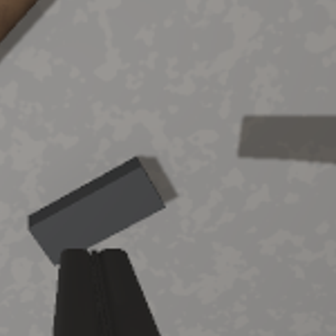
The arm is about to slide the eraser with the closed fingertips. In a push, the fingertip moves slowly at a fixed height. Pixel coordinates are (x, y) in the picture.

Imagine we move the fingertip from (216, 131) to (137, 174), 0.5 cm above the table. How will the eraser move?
It slides along with almost no turn.
